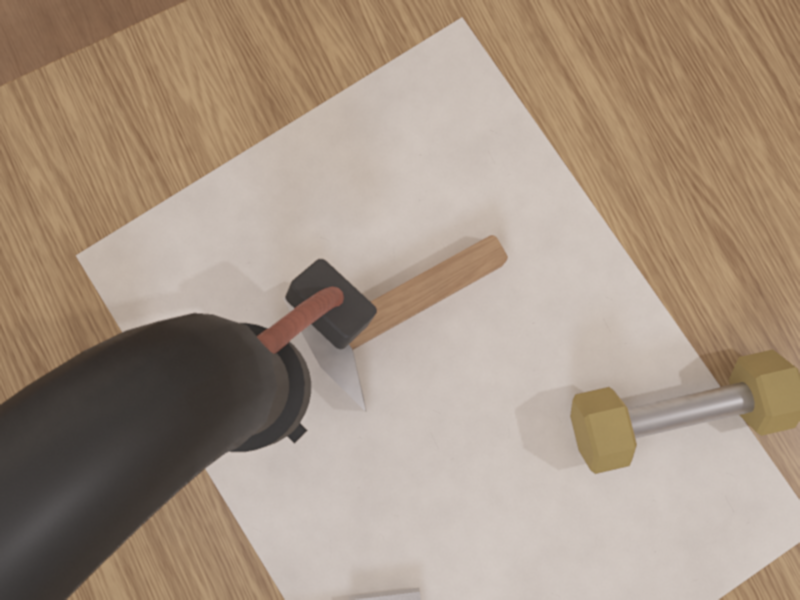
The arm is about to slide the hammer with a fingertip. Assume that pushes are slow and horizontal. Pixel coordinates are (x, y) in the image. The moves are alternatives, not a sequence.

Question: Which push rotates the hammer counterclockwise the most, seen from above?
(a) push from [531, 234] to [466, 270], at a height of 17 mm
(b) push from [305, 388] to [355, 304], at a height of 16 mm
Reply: (b)
